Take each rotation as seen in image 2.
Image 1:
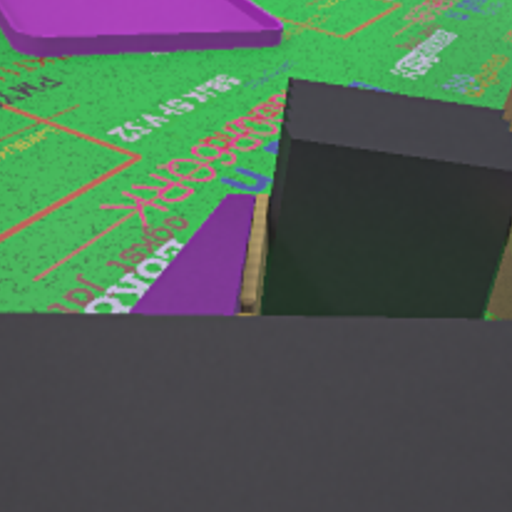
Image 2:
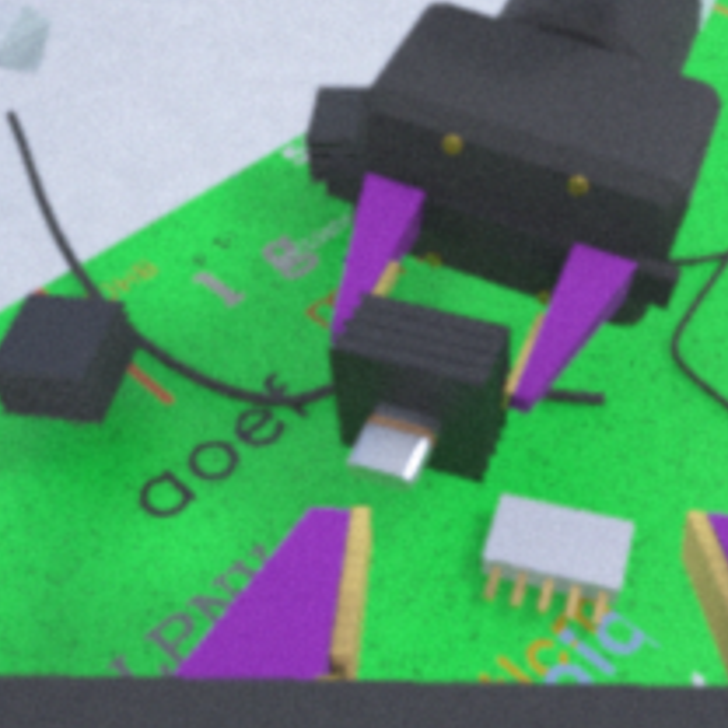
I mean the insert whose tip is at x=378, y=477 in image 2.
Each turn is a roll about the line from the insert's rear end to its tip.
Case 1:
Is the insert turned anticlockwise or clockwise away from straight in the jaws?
Anticlockwise
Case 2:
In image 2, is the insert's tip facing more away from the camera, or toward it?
Toward
